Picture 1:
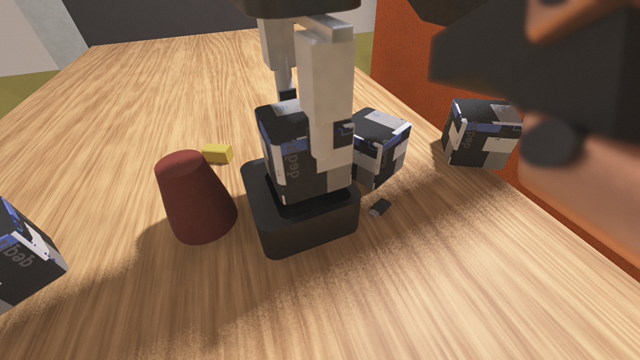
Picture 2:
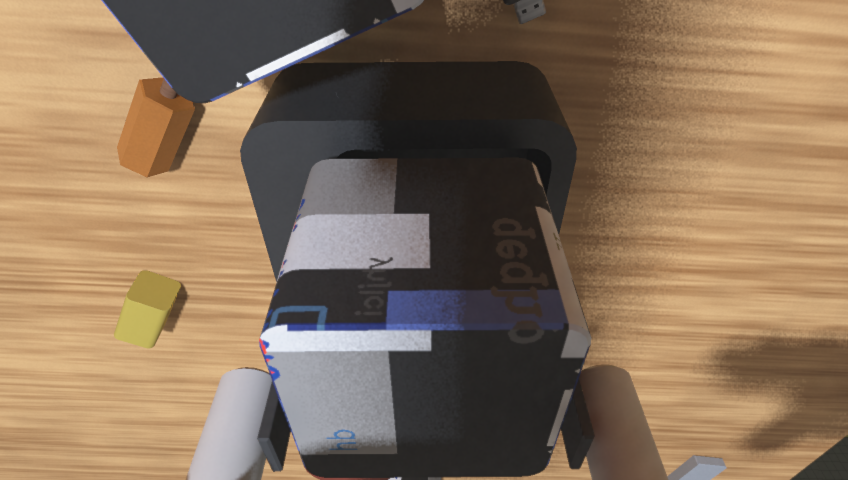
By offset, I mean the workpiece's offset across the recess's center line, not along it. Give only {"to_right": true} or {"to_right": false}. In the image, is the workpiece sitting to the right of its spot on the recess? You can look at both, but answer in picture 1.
{"to_right": true}
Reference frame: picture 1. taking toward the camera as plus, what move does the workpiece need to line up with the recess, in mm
+6 mm
